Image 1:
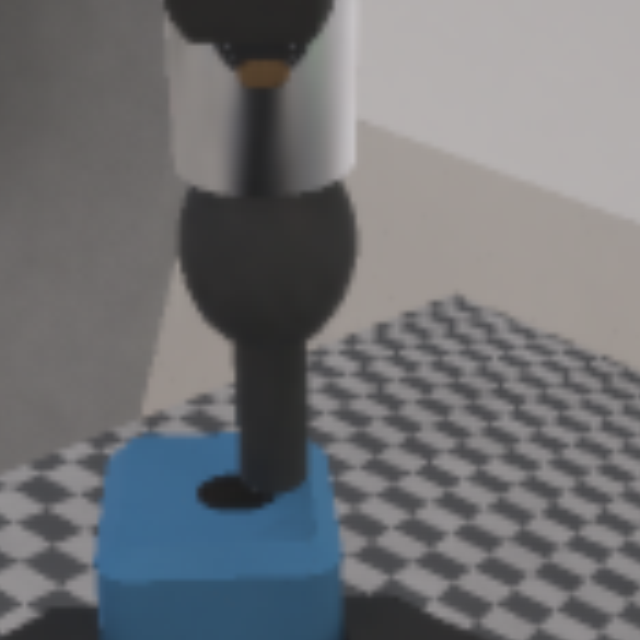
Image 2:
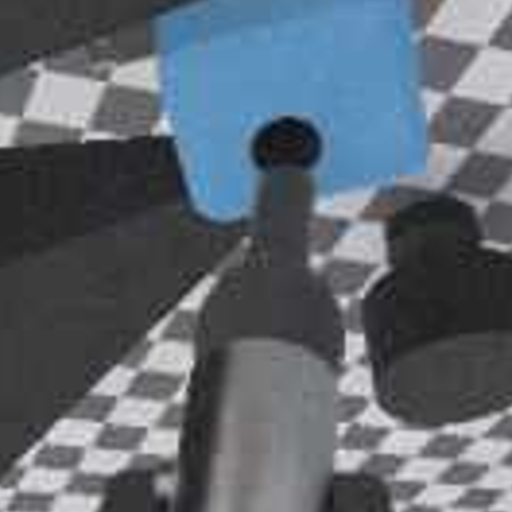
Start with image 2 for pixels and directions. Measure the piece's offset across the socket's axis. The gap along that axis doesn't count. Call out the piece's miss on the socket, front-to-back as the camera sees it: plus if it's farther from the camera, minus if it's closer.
+3.1 mm
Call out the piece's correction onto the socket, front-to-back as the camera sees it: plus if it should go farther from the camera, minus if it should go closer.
-3.1 mm
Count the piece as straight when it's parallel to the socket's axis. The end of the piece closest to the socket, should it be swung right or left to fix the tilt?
It should be swung left.
